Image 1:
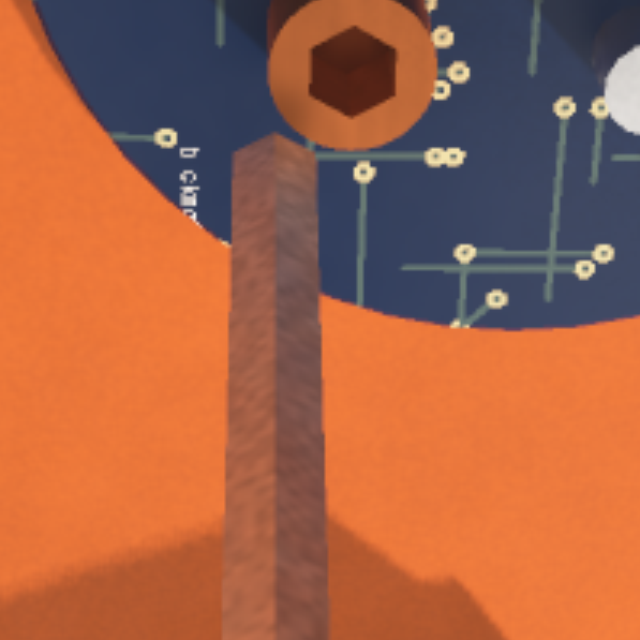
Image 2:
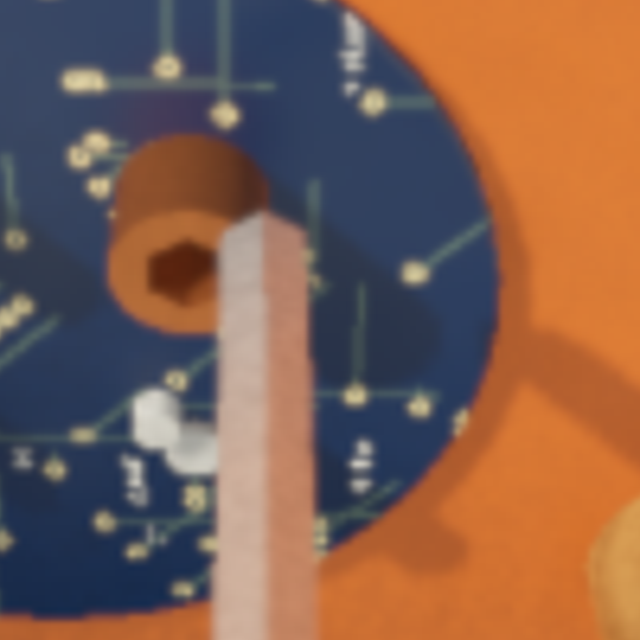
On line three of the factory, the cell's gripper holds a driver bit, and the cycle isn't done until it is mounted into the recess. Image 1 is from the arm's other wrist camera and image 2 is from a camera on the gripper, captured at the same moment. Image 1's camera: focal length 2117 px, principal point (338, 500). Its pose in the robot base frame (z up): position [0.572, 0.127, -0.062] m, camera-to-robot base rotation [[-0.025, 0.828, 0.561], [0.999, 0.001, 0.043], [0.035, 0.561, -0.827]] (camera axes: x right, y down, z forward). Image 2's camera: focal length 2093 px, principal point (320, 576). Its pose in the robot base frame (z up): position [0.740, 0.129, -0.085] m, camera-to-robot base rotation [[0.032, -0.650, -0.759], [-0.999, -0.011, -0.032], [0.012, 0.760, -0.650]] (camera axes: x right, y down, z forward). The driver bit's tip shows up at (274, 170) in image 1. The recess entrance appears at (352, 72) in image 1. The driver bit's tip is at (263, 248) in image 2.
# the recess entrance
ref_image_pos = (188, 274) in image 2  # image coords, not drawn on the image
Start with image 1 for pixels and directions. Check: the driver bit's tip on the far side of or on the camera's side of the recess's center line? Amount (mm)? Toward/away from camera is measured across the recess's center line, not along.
5.5 mm to the far side

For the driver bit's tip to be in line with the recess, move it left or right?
right

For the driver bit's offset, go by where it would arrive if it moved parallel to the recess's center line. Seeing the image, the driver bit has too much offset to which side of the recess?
The left

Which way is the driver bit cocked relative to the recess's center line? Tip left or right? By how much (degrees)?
1 degree right

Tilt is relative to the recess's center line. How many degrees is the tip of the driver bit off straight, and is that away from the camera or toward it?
8°, toward the camera

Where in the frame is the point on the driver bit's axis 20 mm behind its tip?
(274, 337)

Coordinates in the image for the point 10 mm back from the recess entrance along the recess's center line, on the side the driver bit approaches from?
(358, 129)

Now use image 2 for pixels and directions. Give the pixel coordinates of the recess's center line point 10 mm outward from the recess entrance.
(185, 364)

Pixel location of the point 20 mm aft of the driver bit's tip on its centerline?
(264, 414)

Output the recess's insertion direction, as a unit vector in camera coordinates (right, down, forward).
[-0.01, -0.76, 0.65]

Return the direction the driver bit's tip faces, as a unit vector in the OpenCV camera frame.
[-0.02, -0.67, 0.75]

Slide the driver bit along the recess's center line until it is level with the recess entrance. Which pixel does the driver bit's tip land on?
(263, 214)

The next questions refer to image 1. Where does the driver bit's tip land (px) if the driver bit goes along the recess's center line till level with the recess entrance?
(273, 147)

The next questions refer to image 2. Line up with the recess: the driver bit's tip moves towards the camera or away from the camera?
away

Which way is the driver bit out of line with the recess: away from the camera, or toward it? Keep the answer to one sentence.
It is out of line toward the camera.
